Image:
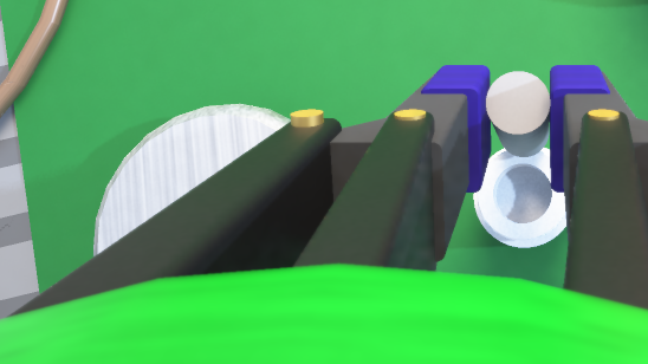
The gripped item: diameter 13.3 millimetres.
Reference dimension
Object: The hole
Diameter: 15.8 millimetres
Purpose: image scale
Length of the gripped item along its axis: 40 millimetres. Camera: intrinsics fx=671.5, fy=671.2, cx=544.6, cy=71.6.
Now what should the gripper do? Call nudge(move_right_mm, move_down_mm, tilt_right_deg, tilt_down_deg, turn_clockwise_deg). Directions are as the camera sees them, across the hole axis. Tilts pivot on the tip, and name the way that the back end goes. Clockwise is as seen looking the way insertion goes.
nudge(-0.6, 15.7, -2, 1, 0)
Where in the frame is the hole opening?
(522, 193)
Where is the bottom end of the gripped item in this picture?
(523, 132)
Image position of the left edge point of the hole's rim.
(493, 193)
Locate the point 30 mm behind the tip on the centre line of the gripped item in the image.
(519, 111)
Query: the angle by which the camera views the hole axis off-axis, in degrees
5°
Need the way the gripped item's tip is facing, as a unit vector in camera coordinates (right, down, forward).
[0.00, 0.24, 0.97]
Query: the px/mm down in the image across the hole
3.8
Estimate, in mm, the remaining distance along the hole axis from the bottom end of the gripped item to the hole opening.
Unclear when looking along the axis: probably 0 to 10 mm. A look from the side would help.
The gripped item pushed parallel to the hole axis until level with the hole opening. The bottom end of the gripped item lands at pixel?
(525, 134)
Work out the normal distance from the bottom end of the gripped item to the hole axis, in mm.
15.7 mm
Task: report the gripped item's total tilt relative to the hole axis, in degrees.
2°
